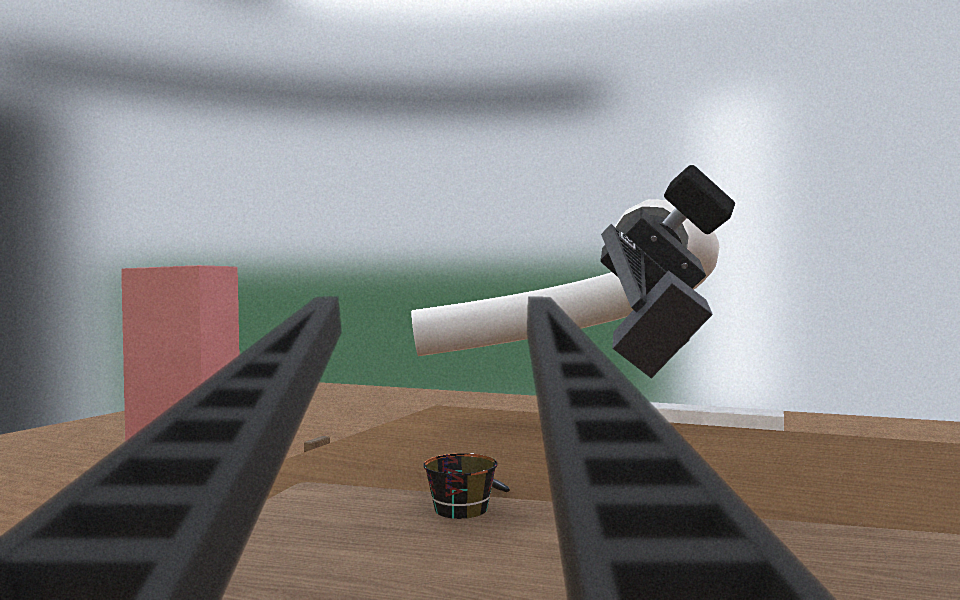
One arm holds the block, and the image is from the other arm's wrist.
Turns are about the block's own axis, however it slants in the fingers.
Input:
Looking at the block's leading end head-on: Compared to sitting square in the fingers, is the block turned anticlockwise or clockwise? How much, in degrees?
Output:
anticlockwise, 4 degrees
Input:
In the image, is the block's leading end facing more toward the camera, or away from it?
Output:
toward
